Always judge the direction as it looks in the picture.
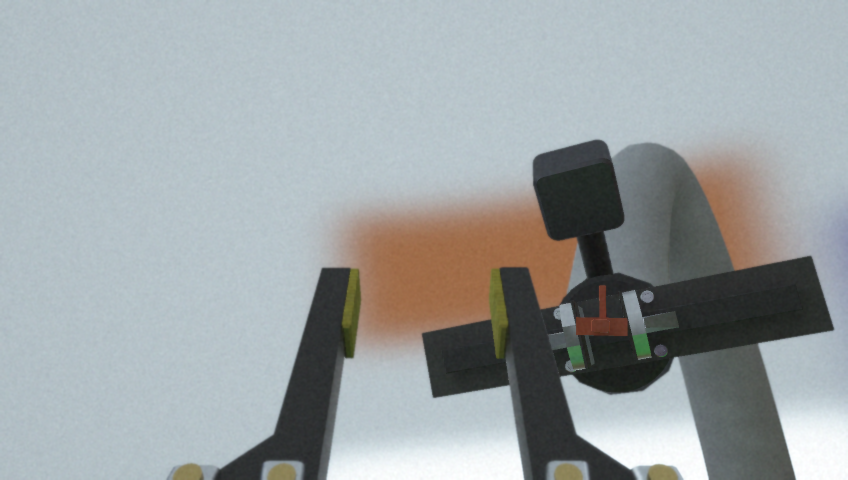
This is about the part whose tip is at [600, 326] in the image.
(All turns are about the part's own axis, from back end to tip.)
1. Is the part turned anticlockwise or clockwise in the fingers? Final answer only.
Clockwise
